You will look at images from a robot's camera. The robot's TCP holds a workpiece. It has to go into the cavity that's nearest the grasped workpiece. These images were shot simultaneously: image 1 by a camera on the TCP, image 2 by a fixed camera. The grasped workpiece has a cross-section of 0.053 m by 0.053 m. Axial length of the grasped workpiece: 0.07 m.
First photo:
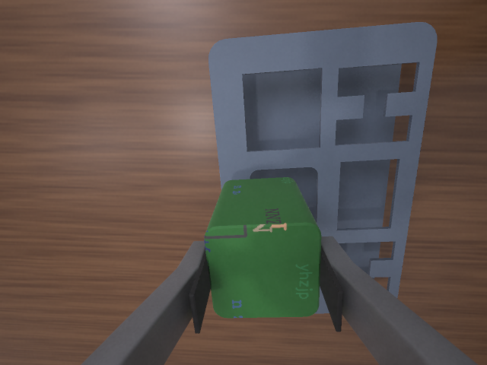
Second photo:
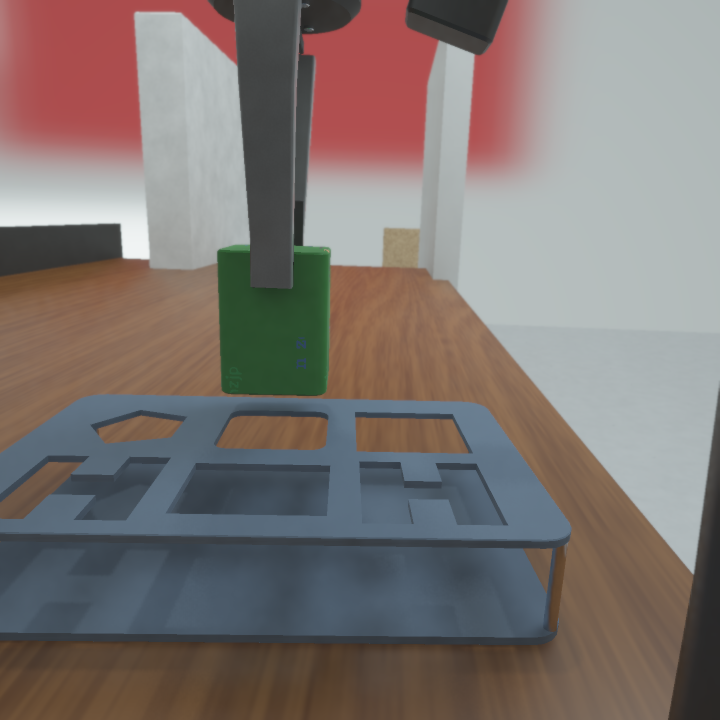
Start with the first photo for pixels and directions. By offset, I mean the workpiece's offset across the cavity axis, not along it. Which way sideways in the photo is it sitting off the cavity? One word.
left
